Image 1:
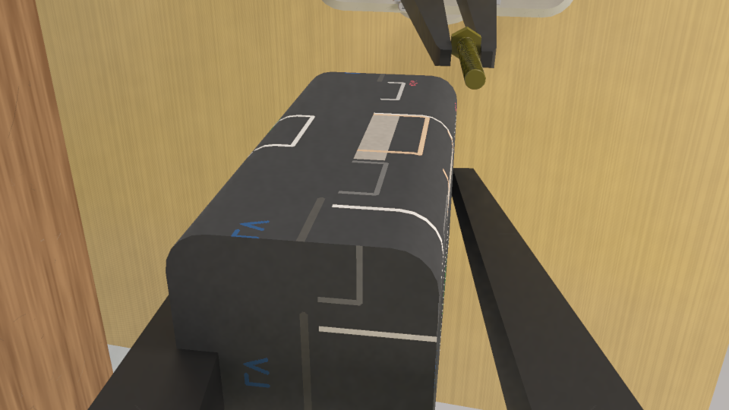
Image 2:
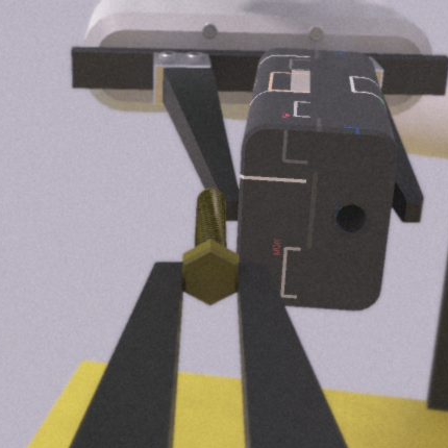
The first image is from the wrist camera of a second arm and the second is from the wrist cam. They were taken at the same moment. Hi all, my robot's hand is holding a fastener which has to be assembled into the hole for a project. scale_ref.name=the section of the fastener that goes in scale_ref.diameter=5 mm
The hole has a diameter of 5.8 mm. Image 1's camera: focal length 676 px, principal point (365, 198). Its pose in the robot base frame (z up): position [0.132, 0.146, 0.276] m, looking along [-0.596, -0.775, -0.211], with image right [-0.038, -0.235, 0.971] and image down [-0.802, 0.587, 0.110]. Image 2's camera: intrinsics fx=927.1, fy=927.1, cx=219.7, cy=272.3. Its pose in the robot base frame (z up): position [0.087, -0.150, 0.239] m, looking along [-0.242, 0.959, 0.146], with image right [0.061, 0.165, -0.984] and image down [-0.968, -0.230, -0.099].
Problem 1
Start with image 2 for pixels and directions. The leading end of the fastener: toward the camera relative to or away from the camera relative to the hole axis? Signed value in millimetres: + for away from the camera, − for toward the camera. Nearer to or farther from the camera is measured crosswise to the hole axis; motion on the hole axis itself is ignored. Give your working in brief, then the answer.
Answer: Image 2: tip at (210, 201), hole at (351, 220)
Image 1: tip at (475, 79), hole at (345, 157)
Let g be the gap along the axis, d the offset away from image 2's camera, and s the offset to the right in image 2
s ≈ -25.8 mm
In image 2 it looks -6.1 mm out along the axis: 0.38 g + 0.91 d + 0.17 s = -6.1
In image 1 it looks 28.9 mm out along the axis: 0.41 g - 0.84 d - 0.37 s = 28.9
Solving: g = 23.4 mm, d = -11.6 mm
Answer: -11.6
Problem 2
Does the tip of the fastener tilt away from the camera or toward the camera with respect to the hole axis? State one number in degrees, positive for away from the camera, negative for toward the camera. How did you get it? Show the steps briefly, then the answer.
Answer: Tip at (210, 201)
30 mm back along its center line: (210, 269)
If it were straight, that would be at (191, 277)
The difference has a component of 8.0 px toward the camera
At about 6.38 px/mm, that's 8.0 / 6.38 = 1.3 mm
Its rear end leans asin(1.3 / 30) = 2° that way, so its tip points away from the camera
Answer: 2
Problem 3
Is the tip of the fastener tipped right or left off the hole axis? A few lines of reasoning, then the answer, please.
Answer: Tip at (210, 201)
30 mm back along its center line: (210, 269)
If it were straight, that would be at (191, 277)
The difference has a component of 19.2 px right
At about 7.05 px/mm, that's 19.2 / 7.05 = 2.7 mm
Its rear end leans asin(2.7 / 30) = 5° that way, so its tip points left
Answer: left
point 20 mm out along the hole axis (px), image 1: (360, 126)
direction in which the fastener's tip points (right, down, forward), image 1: [-0.06, 0.46, -0.88]
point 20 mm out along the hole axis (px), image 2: (356, 263)
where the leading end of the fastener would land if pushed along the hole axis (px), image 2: (222, 157)
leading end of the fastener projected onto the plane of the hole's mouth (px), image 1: (474, 111)
